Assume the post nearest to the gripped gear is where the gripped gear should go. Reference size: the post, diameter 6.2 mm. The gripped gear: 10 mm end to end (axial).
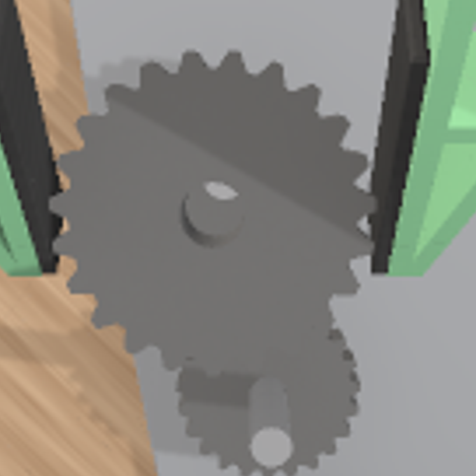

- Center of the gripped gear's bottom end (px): (215, 205)
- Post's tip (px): (224, 177)
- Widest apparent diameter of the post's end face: 43 px
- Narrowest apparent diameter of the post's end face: 42 px
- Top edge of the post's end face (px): (224, 156)
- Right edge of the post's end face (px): (245, 177)
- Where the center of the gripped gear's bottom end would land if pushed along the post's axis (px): (224, 178)
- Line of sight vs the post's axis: 4 degrees
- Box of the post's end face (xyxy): [203, 156, 245, 199]
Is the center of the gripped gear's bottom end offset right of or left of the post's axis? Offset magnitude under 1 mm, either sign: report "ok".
ok
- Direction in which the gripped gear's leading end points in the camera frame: [0.00, -0.09, 1.00]
